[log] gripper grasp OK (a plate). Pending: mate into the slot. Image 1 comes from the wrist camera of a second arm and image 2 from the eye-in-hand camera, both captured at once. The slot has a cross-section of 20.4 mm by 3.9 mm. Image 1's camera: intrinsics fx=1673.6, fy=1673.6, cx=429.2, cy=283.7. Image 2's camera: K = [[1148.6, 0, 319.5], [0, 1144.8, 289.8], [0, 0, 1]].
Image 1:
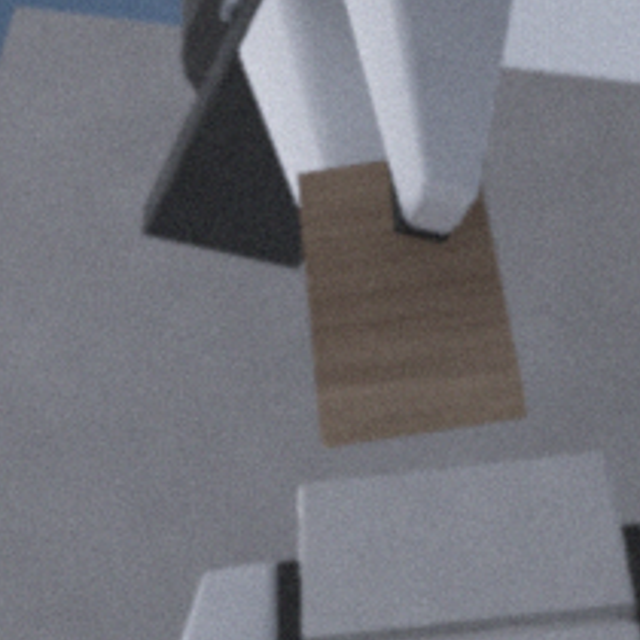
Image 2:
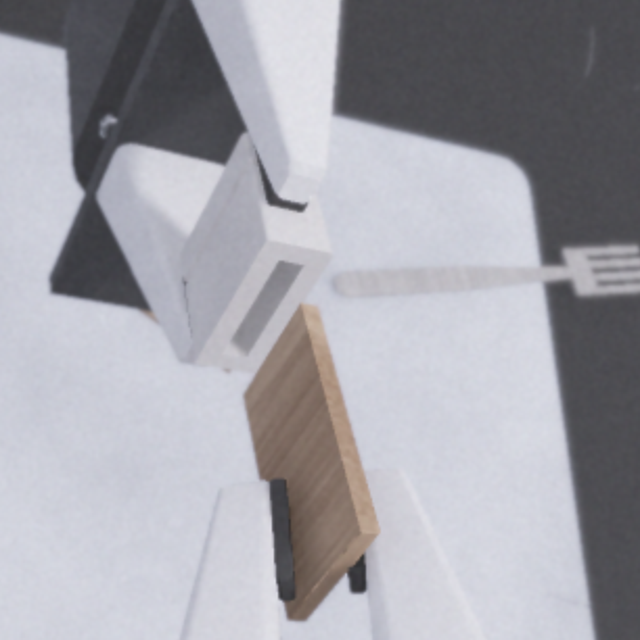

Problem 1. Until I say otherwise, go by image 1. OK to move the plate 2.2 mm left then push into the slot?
Not yet. That move goes the wrong way. Tilt the plate's rear end 2.2° right, pivoting on its tip. Shift the plate 2.2 mm right. Then guide it straight in.

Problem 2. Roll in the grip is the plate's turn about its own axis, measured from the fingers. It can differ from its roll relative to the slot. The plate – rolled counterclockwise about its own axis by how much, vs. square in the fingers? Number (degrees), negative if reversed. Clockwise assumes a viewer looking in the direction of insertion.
-29.7
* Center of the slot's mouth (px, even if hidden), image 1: (456, 503)
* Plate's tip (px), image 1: (424, 425)
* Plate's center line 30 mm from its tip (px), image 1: (392, 205)
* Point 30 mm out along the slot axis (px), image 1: (430, 263)
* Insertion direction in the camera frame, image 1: [0.08, 0.71, -0.70]
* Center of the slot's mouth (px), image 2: (262, 311)
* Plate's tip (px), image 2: (278, 350)
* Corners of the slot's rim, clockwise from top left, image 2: (278, 260), (304, 265), (246, 357), (222, 353)
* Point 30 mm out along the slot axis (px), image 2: (297, 486)
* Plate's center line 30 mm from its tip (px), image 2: (322, 536)
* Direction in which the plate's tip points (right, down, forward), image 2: [-0.20, -0.70, 0.69]
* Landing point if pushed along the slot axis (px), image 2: (268, 301)
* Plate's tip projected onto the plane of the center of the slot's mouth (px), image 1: (431, 506)
